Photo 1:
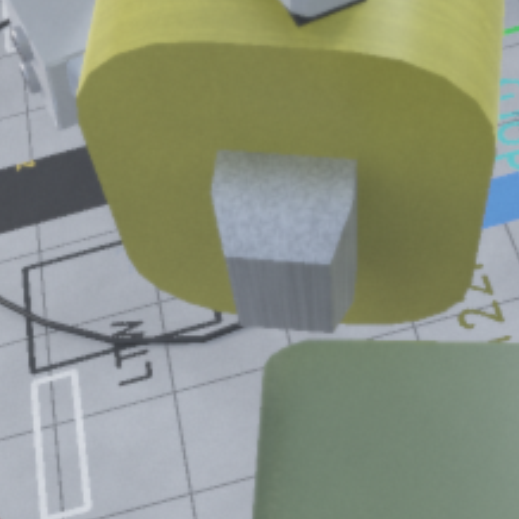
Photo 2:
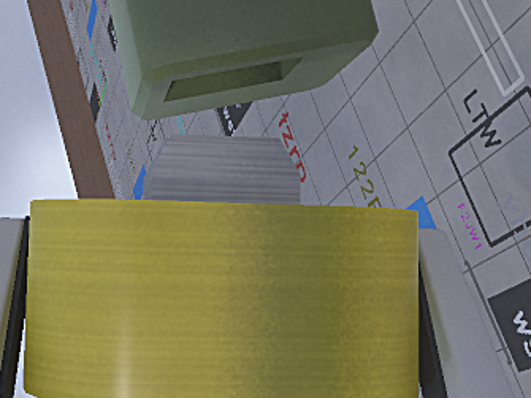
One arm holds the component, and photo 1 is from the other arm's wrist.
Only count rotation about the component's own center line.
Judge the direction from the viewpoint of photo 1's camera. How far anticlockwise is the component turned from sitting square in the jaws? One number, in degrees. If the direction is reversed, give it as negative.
6

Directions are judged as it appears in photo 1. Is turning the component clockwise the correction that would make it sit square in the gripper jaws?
Yes

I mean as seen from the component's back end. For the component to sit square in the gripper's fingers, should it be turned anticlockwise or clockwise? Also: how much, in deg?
6 degrees anticlockwise

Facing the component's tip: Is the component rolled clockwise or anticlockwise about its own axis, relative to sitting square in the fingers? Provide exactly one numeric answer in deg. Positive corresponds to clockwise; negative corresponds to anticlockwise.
-6
